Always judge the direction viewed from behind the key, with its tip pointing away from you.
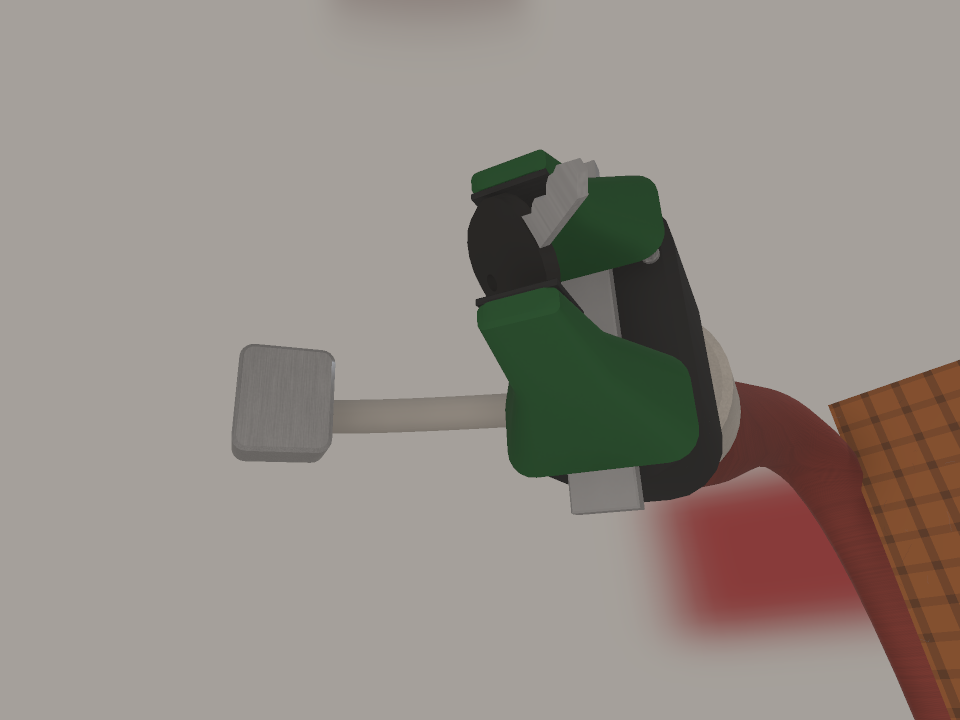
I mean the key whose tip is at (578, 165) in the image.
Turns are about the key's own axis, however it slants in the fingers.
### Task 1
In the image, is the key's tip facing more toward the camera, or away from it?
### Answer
toward

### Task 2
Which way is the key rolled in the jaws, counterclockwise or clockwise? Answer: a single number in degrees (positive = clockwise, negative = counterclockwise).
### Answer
28

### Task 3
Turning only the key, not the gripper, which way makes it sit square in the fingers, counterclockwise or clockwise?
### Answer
counterclockwise
